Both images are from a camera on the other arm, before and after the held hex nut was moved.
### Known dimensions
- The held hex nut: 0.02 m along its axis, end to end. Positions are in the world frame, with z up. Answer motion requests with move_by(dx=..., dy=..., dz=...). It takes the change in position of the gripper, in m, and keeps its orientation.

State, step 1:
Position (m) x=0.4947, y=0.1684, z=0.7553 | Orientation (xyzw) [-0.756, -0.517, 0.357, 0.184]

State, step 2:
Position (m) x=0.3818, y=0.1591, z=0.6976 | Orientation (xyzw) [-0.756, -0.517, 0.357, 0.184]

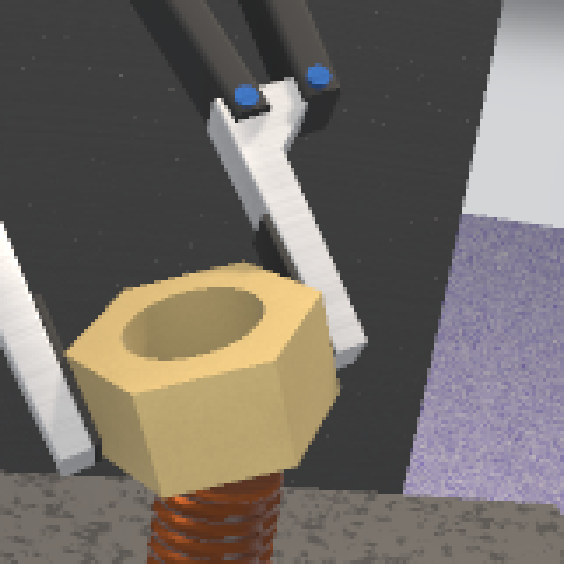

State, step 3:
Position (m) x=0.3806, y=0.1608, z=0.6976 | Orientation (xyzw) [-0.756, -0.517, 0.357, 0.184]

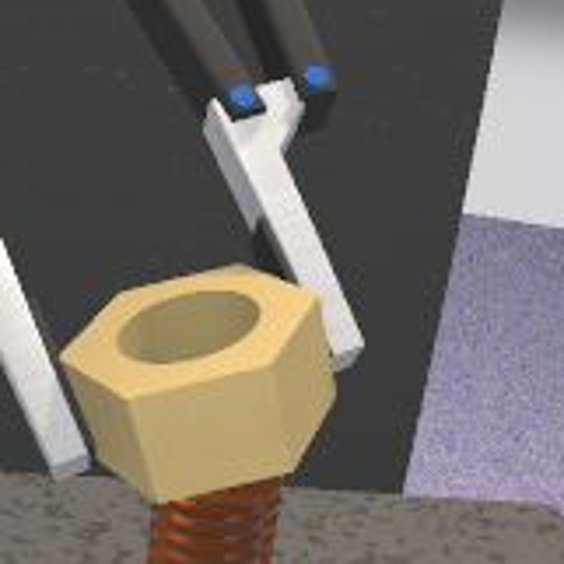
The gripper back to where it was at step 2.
move_by(dx=0.0012, dy=-0.0017, dz=0.0000)
